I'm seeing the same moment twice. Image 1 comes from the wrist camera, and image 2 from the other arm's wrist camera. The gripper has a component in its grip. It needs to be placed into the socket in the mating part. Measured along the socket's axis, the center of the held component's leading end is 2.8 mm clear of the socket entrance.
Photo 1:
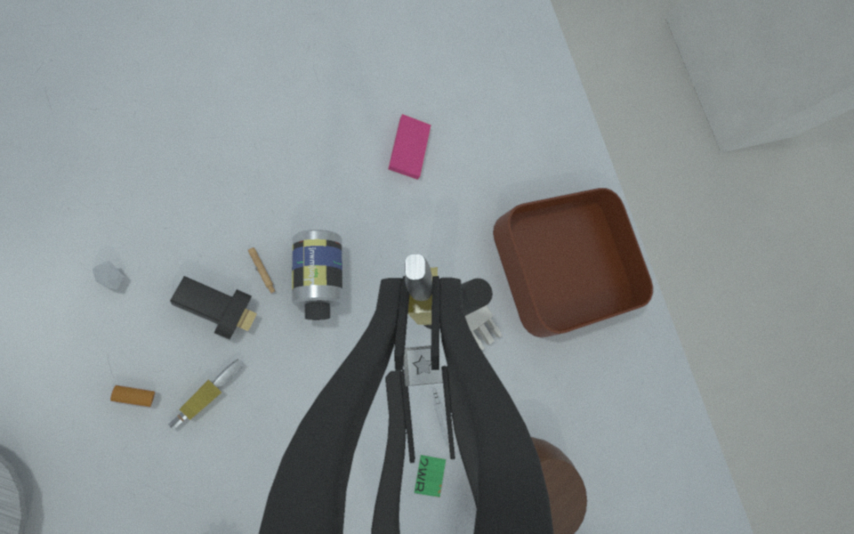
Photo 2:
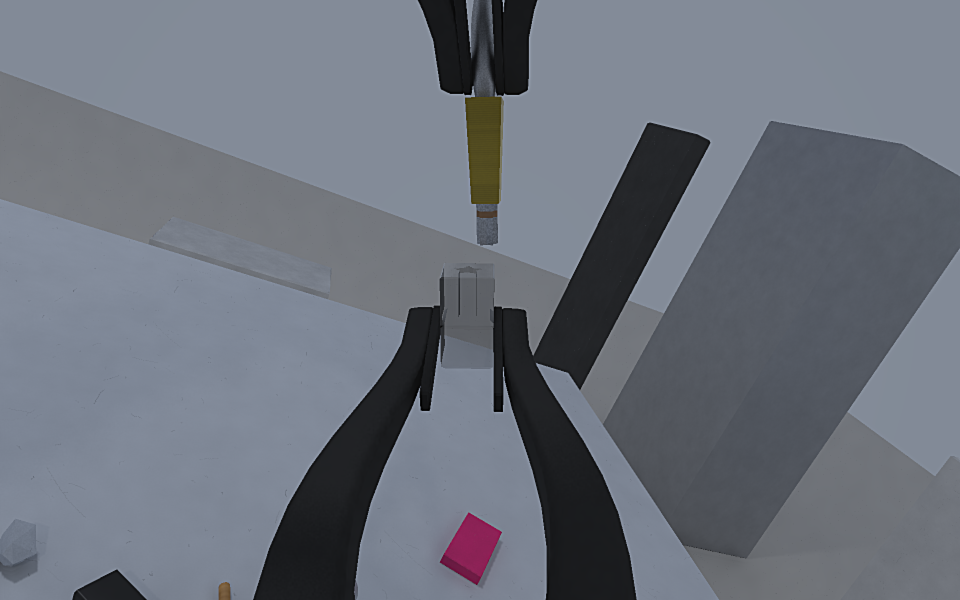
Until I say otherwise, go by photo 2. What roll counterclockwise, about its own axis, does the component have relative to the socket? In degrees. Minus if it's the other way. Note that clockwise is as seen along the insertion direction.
-4

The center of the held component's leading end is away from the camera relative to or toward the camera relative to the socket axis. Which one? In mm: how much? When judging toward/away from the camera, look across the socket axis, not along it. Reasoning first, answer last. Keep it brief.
Tip at (487, 244), socket at (468, 269)
Gap along the axis ≈ 2.8 mm
Pushed straight in, it lands at (487, 253)
Its miss has a component of 16.9 px away from the camera
Scale that way ≈ 0.9 px/mm
Offset = 16.9 / 0.9 = 18.8 mm
Answer: 18.8 mm away

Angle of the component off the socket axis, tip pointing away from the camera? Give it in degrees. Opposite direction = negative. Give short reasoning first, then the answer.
If it were straight, the component would be seen about 76° from end-on
It's seen about 82° from end-on
Its back end leans 82 - 76 = 6° away from the camera, so its tip points toward the camera
Answer: -6

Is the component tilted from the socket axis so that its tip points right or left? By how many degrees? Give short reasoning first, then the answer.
Tip at (487, 244)
50 mm back along its center line: (484, 71)
If it were straight, that would be at (489, 69)
The difference has a component of 4.4 px left
At about 3.53 px/mm, that's 4.4 / 3.53 = 1.2 mm
Its back end leans asin(1.2 / 50) = 1° that way, so its tip points right
Answer: 1° right
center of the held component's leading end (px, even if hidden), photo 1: (430, 315)
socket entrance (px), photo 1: (422, 365)
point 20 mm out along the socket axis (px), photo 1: (419, 364)
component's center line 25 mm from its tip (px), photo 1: (426, 301)
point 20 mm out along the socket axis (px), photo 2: (468, 198)
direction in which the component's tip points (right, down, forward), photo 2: [0.02, 0.97, 0.23]
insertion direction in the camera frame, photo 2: [-0.01, 0.95, 0.32]
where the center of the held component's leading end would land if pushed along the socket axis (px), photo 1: (430, 316)

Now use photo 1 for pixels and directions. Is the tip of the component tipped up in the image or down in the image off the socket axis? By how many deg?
5° down

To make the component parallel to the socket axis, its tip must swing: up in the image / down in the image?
up
